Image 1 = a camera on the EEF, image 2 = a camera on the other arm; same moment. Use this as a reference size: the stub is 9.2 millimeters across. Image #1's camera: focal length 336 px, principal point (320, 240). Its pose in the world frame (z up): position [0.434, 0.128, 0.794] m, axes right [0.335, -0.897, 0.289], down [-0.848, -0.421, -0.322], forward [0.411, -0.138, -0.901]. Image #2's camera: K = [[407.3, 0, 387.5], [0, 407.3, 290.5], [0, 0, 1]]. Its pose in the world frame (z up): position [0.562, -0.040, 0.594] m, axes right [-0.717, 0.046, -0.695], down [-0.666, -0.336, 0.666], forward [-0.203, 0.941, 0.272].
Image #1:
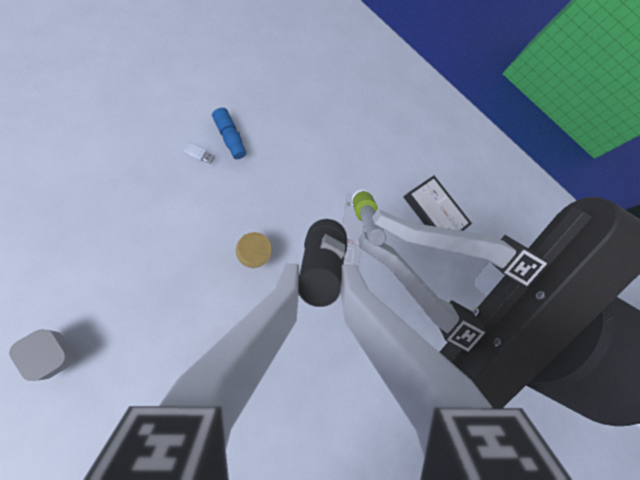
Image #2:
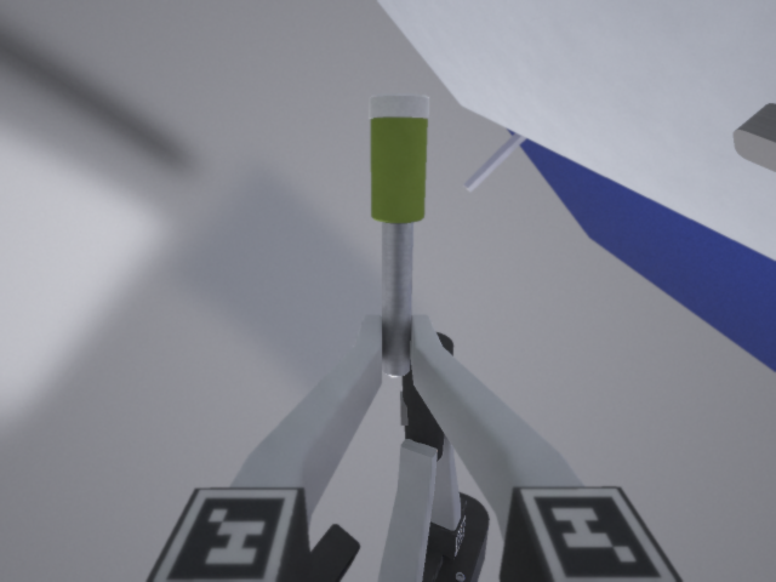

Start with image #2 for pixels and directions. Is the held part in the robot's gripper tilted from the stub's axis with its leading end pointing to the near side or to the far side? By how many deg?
3 deg to the near side
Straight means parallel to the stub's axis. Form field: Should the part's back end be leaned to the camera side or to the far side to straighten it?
The back end should be leaned 3° to the camera side.
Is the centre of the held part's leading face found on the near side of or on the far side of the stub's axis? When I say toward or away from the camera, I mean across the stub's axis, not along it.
far side
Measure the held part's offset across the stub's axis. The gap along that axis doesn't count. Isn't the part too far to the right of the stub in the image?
Yes
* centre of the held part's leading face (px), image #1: (326, 237)
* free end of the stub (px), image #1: (377, 238)
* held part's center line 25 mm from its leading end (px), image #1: (323, 257)
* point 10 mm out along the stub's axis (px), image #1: (380, 245)
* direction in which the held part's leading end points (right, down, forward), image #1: [0.07, -0.35, 0.93]
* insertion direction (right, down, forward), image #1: [0.02, -0.36, 0.93]
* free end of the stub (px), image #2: (395, 370)
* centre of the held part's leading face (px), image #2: (426, 342)
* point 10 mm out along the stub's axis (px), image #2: (395, 396)
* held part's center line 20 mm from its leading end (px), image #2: (425, 386)
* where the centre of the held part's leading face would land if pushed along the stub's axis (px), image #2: (426, 339)
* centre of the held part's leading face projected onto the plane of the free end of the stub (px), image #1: (326, 236)
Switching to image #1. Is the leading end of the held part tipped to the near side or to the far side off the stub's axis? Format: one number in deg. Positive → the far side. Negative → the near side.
1
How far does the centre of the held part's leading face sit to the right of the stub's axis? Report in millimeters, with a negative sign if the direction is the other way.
-25.4
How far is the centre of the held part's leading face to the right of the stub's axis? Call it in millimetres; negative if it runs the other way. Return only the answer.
-25.4
